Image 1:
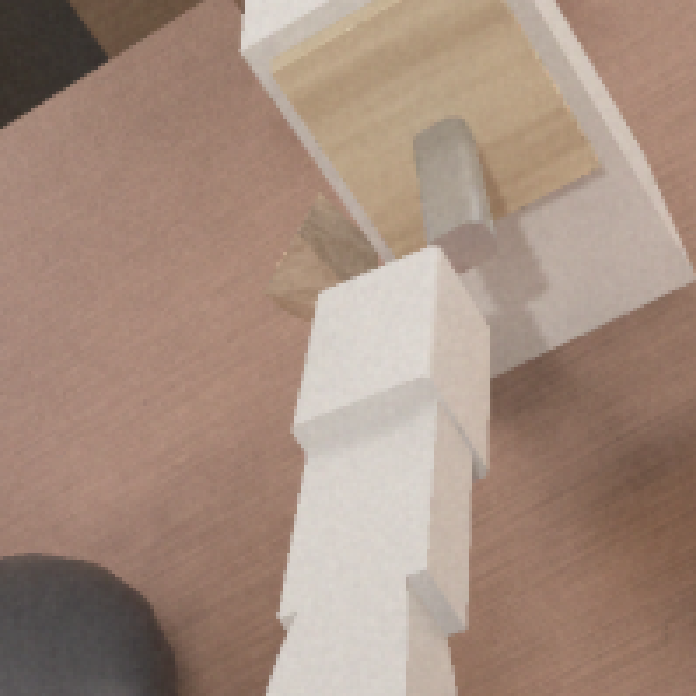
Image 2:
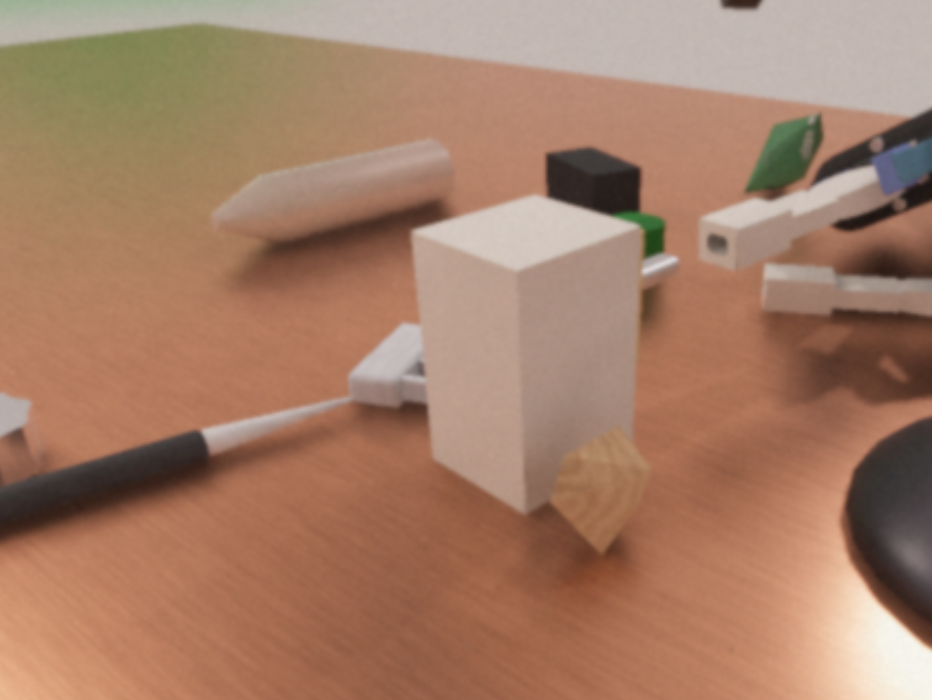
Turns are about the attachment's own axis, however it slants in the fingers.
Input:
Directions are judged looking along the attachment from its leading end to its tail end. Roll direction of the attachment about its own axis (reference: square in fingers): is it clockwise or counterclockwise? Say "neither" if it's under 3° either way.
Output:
clockwise
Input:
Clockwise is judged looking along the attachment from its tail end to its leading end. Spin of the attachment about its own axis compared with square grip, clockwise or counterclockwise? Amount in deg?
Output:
counterclockwise, 31°
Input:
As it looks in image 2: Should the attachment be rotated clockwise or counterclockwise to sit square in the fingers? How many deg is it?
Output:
counterclockwise, 31°
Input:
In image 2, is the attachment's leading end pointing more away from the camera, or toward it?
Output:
toward
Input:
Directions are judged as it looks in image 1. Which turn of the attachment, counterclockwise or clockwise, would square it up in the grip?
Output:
clockwise
